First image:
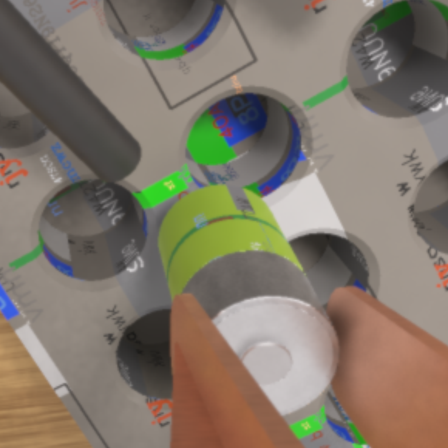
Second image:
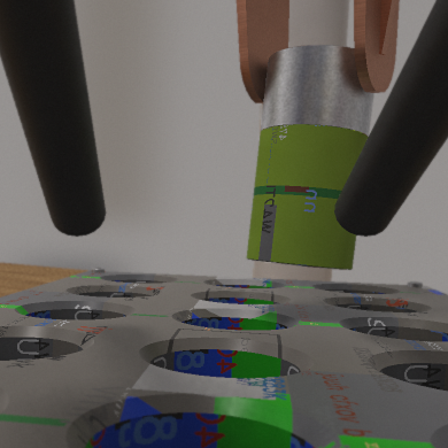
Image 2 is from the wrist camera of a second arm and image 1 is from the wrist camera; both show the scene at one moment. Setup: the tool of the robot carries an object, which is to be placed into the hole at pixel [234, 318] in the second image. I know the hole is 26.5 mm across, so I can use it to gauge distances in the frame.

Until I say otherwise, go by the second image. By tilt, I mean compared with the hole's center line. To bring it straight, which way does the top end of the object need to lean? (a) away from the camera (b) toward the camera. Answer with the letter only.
b
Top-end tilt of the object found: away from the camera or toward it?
The top end is tilted 3° away from the camera.
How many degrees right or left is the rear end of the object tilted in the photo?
3° right.
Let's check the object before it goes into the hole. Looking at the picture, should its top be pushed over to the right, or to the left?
Left
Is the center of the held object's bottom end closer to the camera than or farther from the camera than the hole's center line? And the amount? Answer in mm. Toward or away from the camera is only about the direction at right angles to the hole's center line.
10.1 mm farther
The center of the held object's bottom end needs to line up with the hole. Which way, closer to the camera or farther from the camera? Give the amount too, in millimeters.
10.1 mm closer
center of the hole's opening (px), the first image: [245, 151]
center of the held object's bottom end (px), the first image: [216, 237]
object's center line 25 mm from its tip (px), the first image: [237, 291]
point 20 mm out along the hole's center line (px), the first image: [267, 178]
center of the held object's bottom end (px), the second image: [298, 265]
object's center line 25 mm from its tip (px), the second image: [309, 164]
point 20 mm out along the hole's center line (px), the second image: [238, 235]
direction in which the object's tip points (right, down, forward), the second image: [-0.10, 0.99, 0.08]
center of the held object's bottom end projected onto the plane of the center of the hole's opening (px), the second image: [295, 315]
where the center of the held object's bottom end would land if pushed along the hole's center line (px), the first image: [205, 217]
